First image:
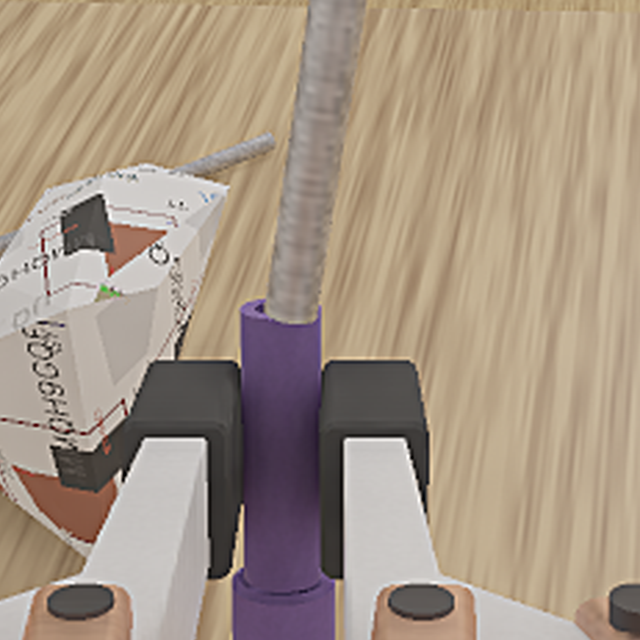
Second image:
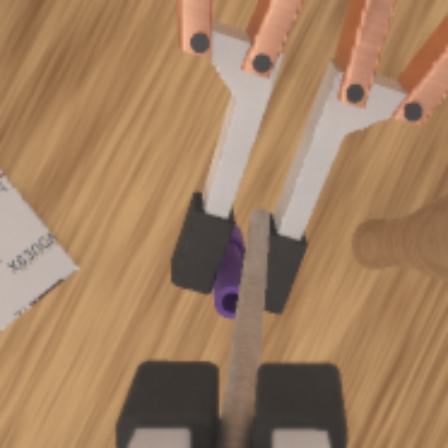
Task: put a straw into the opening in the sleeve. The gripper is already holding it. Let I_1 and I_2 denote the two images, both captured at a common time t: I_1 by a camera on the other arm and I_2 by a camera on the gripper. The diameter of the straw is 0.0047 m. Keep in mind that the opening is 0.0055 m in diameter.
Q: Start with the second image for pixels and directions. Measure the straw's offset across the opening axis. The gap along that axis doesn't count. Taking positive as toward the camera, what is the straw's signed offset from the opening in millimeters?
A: +23 mm

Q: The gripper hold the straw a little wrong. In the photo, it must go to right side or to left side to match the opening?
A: Left side

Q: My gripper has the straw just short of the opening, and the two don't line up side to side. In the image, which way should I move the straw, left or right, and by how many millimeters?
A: Left, 11 mm

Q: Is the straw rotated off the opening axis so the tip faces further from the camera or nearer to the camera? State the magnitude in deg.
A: 10 degrees further

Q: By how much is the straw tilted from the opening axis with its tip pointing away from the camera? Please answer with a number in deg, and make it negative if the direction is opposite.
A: 10

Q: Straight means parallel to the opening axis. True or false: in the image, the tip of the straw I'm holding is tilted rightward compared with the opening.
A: True

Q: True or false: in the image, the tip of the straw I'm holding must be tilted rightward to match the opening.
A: False
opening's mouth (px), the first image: x=280, y=308
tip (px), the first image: x=290, y=313
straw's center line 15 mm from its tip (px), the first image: x=315, y=150
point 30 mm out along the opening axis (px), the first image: x=277, y=22
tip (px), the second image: x=260, y=218
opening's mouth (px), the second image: x=232, y=302
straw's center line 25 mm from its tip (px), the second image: x=257, y=240
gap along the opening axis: 7 mm
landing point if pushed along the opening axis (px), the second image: x=257, y=208
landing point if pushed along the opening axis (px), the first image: x=291, y=384
